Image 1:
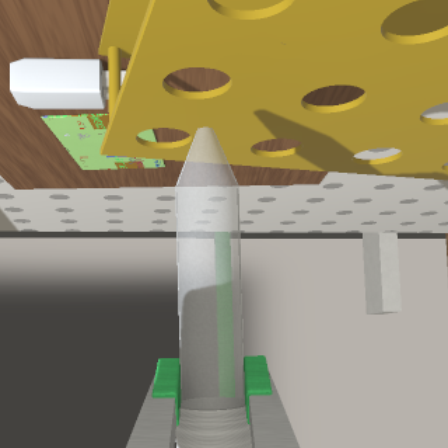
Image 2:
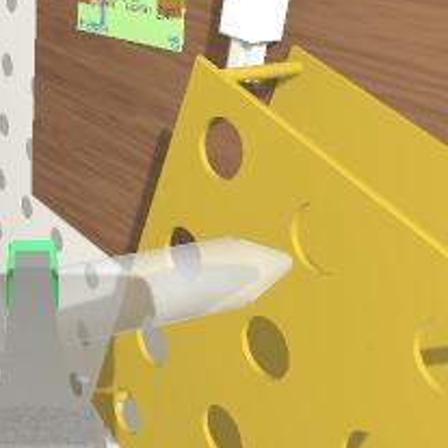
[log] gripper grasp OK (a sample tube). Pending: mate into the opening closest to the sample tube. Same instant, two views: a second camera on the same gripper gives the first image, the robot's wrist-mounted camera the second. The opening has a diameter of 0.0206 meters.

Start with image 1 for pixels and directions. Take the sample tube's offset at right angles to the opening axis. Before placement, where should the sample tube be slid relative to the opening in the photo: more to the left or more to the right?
It should be slid more to the left.
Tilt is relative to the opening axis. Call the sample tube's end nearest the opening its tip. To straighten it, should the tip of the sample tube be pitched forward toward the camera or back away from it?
The tip should be pitched back away from the camera.
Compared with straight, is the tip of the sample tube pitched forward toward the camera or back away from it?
The tip is pitched forward toward the camera.
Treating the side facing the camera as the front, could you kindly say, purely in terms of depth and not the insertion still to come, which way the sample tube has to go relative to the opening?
Toward the back
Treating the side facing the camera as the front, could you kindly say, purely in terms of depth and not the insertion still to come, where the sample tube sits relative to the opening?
In front of it
